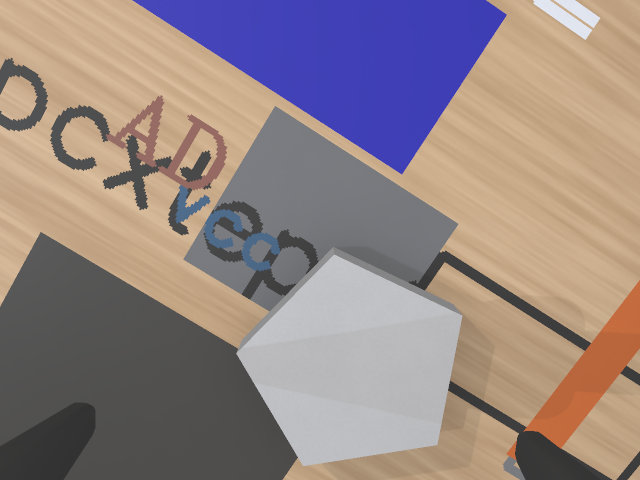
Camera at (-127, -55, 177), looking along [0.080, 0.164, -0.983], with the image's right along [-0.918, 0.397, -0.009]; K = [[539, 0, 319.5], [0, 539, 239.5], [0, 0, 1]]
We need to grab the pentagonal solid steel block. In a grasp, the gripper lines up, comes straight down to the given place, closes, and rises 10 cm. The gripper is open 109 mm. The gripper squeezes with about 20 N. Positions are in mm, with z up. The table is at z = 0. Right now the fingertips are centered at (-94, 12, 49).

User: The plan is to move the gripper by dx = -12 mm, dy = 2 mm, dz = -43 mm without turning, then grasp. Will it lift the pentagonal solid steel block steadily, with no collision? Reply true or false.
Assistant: true

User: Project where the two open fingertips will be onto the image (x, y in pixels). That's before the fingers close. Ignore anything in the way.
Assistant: (182, 345) and (505, 365)

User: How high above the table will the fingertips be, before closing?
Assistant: 6 mm

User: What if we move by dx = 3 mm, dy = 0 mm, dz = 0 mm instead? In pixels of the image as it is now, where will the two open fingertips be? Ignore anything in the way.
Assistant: (83, 423) and (503, 449)

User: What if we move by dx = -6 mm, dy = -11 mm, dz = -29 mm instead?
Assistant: (135, 332) and (490, 355)

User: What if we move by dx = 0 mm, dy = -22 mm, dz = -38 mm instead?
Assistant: (112, 299) and (451, 321)

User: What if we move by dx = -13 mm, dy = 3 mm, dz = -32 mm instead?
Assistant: (177, 360) and (521, 382)
